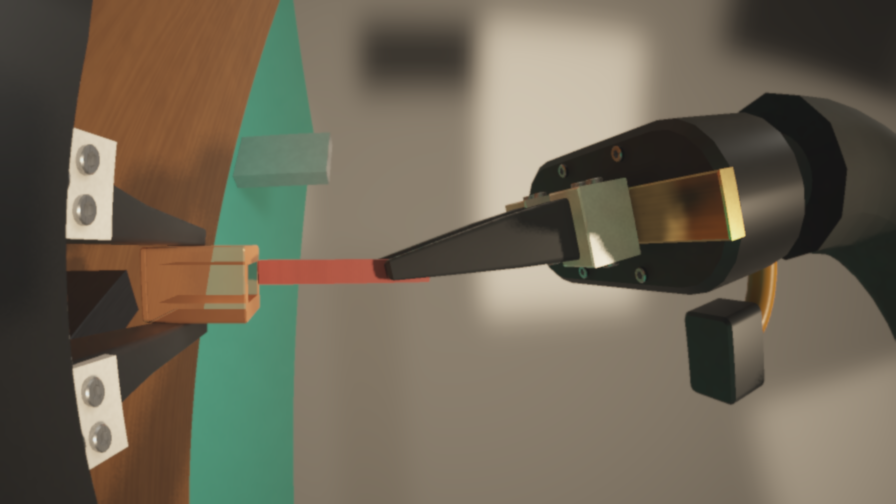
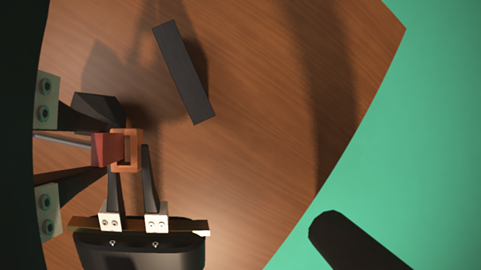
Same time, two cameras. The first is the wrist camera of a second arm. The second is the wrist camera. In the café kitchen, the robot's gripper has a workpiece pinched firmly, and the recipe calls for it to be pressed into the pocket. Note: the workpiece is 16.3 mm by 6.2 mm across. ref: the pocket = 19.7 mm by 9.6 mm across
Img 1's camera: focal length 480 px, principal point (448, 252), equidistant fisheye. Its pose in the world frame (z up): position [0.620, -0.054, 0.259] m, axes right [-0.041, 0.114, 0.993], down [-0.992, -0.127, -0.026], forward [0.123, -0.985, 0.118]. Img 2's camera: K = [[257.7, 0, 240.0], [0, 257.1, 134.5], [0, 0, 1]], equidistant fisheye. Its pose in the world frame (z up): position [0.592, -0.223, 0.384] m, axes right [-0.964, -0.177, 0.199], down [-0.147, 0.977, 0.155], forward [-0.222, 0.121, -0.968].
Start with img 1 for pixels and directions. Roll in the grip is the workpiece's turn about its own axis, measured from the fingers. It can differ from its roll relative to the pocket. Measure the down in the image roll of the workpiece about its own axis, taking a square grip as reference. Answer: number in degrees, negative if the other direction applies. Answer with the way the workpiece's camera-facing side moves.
0.0
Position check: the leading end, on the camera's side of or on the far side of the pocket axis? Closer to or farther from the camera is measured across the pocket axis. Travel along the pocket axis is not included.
Far side
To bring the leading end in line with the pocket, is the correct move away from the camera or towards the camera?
Towards
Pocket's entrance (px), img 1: (252, 280)
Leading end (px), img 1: (261, 271)
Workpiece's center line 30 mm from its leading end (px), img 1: (367, 270)
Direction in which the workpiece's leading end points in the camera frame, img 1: [-0.96, 0.01, -0.27]
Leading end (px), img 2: (119, 145)
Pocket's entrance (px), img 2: (123, 150)
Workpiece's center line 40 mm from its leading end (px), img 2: (100, 149)
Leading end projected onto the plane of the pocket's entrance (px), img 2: (119, 145)
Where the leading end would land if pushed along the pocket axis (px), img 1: (254, 271)
